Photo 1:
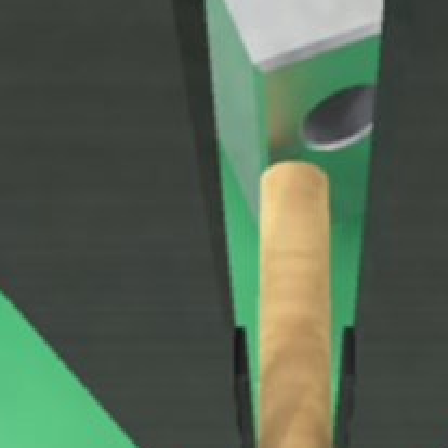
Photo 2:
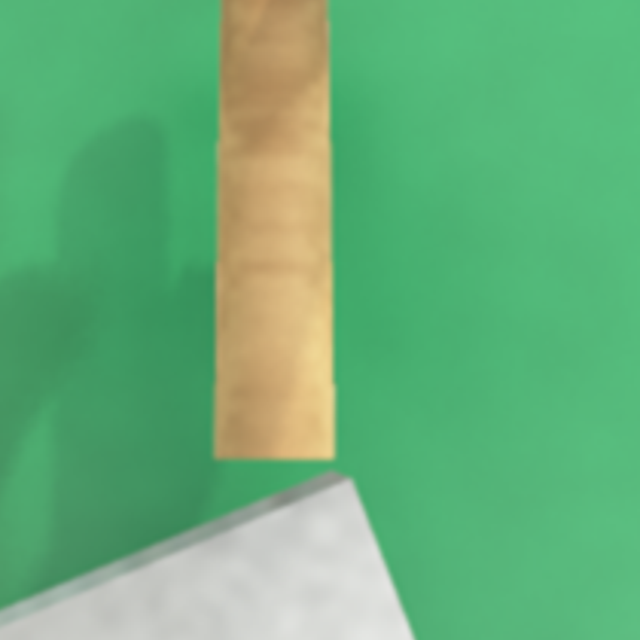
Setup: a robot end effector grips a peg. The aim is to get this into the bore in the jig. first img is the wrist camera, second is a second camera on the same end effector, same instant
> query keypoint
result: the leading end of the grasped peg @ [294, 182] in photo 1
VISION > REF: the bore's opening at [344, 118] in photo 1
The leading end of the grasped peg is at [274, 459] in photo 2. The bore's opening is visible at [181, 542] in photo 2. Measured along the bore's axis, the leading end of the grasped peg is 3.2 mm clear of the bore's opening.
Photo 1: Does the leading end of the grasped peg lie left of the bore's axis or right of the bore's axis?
left

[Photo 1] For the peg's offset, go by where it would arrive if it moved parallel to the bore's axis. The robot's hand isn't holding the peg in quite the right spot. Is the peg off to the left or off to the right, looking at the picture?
It's off to the left.

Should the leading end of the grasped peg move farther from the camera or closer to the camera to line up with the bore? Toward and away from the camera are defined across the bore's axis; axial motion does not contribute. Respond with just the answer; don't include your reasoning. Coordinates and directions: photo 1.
closer

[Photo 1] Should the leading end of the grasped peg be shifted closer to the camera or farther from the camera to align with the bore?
closer

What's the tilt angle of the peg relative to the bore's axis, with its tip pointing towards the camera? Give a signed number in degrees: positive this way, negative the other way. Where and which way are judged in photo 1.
-9

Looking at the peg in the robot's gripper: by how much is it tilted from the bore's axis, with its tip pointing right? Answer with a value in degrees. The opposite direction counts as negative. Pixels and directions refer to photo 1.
20

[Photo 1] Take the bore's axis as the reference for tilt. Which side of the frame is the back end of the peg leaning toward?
Left
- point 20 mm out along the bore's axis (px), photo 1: [402, 240]
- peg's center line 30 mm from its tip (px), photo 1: [294, 377]
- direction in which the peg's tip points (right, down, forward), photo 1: [0.00, -0.94, 0.34]
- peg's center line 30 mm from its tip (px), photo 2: [274, 89]
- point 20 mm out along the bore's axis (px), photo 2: [94, 287]
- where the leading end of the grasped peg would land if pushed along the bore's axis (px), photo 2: [289, 499]
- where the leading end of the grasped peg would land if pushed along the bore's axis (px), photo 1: [286, 163]

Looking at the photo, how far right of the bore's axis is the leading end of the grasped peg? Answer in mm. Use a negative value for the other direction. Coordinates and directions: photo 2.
8.8

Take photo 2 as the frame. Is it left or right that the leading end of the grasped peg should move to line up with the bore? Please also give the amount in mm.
left, 8.8 mm

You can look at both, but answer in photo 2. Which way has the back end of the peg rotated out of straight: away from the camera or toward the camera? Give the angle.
Toward the camera, 4°

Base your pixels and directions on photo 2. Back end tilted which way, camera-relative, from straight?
Toward the camera.
